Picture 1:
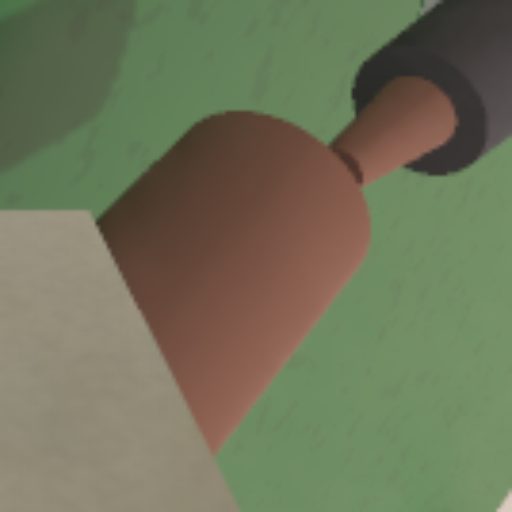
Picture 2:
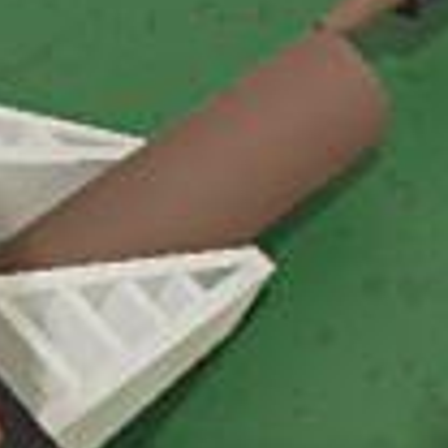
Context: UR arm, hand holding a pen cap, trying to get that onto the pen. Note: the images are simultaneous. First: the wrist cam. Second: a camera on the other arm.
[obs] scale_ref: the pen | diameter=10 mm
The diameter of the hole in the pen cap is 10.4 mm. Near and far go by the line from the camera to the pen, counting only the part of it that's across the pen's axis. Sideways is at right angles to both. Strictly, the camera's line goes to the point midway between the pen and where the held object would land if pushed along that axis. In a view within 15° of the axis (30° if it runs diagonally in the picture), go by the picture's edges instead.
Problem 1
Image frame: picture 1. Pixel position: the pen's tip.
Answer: (340, 170)
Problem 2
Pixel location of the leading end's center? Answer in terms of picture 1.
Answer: (268, 199)
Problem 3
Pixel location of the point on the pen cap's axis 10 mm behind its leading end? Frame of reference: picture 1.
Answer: (191, 287)
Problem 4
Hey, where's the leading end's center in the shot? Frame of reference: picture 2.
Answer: (345, 82)
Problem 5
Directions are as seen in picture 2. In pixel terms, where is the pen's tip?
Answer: (324, 34)
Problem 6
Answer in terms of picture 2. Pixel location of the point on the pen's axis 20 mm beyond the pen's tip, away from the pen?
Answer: (170, 160)
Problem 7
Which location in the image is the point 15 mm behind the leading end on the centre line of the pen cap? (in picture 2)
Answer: (232, 165)
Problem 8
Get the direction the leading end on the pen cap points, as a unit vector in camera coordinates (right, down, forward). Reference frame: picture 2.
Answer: [0.70, -0.47, 0.54]
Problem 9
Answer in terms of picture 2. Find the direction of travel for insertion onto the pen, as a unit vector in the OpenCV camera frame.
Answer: [0.71, -0.56, 0.42]
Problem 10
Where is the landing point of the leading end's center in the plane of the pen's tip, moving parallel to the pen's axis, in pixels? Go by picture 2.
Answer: (353, 76)
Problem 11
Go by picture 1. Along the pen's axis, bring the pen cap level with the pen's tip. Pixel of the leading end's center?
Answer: (278, 192)
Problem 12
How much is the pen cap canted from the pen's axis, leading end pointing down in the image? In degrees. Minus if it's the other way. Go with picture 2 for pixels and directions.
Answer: +3
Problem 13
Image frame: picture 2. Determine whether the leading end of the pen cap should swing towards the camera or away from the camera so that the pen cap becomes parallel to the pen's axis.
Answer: towards
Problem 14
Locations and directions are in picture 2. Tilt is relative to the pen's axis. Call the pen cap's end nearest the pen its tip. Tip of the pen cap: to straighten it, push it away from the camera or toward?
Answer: Toward
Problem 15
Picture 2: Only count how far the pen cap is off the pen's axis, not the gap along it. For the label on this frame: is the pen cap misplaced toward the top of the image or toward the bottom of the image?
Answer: Bottom
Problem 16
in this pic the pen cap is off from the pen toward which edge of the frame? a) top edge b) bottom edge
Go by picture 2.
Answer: b
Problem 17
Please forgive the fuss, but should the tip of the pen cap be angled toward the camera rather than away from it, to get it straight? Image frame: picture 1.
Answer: Yes
